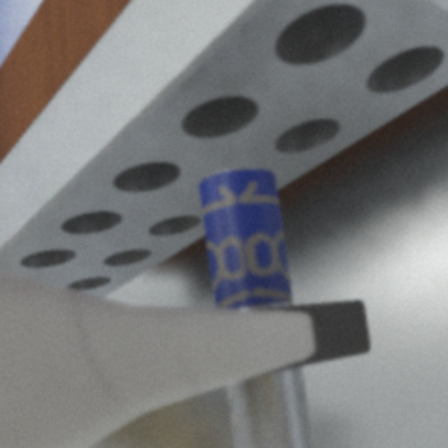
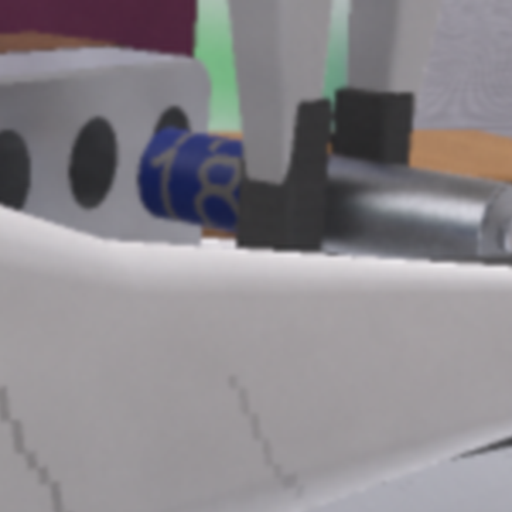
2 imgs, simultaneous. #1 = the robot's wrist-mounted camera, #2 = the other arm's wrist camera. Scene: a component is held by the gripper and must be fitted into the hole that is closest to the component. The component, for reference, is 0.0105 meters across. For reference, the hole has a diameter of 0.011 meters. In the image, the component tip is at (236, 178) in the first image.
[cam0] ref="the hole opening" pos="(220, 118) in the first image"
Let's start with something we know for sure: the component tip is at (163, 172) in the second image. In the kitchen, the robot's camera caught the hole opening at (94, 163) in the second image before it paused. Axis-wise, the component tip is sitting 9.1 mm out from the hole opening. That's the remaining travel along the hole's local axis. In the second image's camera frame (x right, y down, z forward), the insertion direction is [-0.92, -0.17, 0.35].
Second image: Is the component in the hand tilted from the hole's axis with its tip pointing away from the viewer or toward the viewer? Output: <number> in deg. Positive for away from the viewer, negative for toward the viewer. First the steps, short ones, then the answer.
If it were straight, the component would be seen about 62° from end-on
It's seen about 53° from end-on
Its back end leans 62 - 53 = 9° toward the viewer, so its tip points away from the viewer
=> 9

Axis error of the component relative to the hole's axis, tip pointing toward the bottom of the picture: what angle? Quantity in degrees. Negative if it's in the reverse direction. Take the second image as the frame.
-1
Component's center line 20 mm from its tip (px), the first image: (257, 324)
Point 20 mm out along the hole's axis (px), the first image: (256, 254)
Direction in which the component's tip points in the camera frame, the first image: [-0.14, -0.99, 0.03]
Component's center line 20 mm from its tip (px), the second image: (308, 198)
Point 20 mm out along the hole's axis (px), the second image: (247, 187)
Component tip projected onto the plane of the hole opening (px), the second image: (94, 162)
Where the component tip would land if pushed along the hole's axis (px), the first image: (220, 117)

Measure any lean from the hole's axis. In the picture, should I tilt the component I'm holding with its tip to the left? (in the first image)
Yes

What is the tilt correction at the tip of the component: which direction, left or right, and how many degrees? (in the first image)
Left, 7°
